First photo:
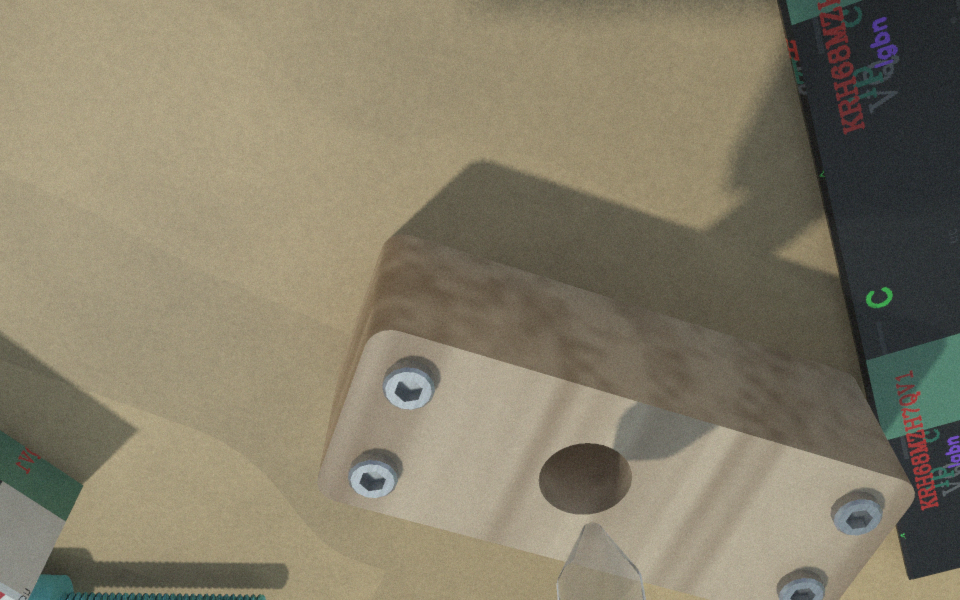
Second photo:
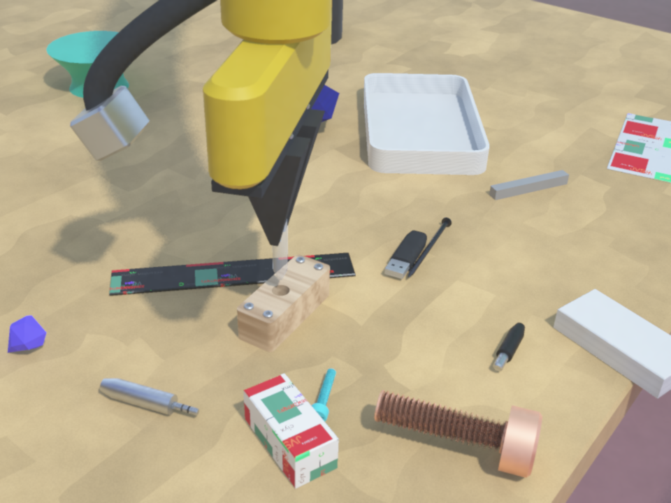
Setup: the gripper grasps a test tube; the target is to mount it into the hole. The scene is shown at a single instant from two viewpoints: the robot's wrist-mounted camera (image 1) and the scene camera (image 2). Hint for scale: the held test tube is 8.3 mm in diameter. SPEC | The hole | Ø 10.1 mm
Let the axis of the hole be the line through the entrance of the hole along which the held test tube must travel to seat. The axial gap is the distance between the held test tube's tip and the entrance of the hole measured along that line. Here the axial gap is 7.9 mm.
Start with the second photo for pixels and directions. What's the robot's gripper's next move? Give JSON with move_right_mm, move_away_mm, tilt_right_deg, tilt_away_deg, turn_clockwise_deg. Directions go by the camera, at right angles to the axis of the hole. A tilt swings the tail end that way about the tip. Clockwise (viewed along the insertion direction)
{"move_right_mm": 0.1, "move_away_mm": 0.0, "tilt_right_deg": 0, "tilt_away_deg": 0, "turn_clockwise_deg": 0}
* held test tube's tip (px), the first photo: (592, 530)
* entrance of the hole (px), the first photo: (585, 479)
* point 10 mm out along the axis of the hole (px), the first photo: (594, 546)
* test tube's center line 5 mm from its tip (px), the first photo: (597, 566)
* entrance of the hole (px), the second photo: (280, 290)
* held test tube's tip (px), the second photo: (280, 279)
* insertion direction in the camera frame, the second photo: [-0.02, 0.82, 0.57]
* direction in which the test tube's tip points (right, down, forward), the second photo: [-0.03, 0.82, 0.57]
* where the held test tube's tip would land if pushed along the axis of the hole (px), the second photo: (280, 290)
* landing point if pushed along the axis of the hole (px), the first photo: (585, 478)
